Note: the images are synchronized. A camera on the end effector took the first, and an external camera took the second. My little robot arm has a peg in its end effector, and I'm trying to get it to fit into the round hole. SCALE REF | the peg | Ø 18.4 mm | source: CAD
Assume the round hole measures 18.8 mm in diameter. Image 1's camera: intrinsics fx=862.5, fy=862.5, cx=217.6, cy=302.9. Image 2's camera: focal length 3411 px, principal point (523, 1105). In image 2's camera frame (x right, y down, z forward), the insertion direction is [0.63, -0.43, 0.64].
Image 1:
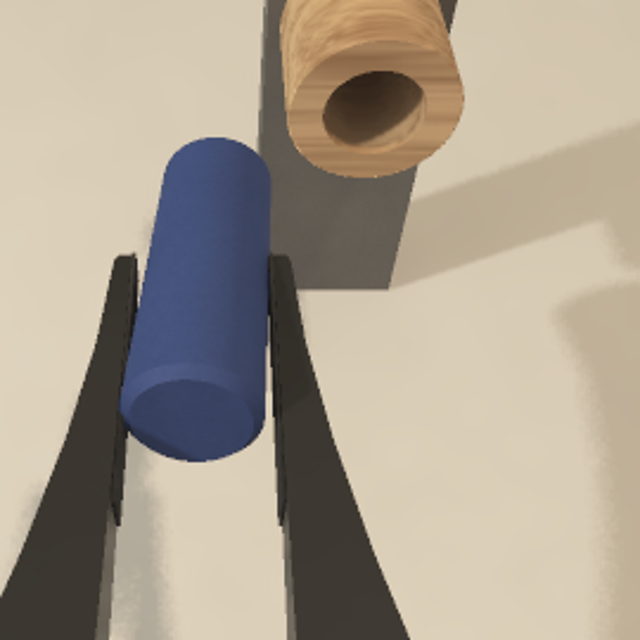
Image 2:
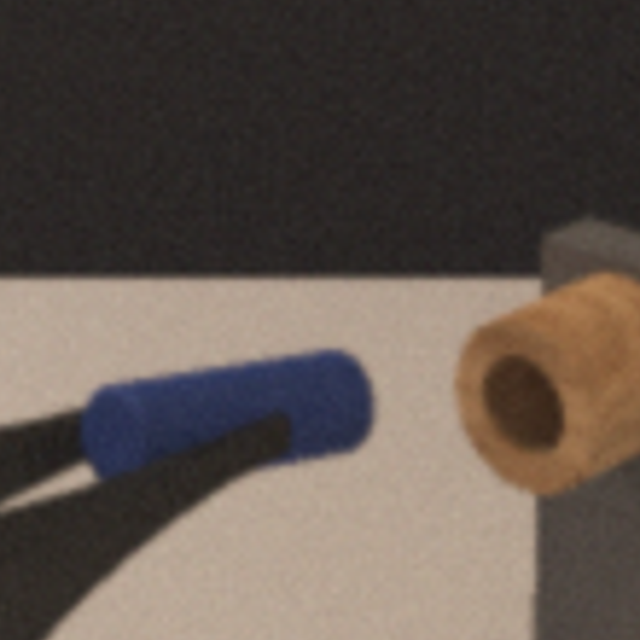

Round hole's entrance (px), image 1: (374, 114)
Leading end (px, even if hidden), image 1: (217, 179)
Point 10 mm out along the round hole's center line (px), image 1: (381, 151)
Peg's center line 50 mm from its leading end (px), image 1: (194, 396)
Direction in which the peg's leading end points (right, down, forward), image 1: [0.06, -0.66, 0.75]
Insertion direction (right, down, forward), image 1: [0.00, -0.78, 0.63]
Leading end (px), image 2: (343, 400)
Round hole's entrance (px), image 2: (522, 407)
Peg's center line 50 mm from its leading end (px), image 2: (131, 437)
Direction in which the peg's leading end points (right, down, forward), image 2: [0.67, -0.27, 0.69]
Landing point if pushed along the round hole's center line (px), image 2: (399, 375)
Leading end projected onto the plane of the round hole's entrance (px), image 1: (217, 123)

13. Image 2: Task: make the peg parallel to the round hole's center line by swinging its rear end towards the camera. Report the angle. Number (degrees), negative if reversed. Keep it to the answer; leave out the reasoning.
-2.1

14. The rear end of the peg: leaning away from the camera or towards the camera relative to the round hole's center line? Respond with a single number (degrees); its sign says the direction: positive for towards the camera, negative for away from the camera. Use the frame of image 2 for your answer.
2.1

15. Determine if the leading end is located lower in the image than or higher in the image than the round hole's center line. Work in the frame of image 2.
Higher

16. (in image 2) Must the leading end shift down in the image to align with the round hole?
Yes

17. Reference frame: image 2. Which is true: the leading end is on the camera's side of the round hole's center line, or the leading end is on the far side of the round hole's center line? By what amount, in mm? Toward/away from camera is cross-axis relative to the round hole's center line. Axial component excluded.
Far side, 24.9 mm

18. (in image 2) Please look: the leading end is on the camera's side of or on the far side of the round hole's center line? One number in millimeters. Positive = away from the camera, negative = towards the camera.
24.9
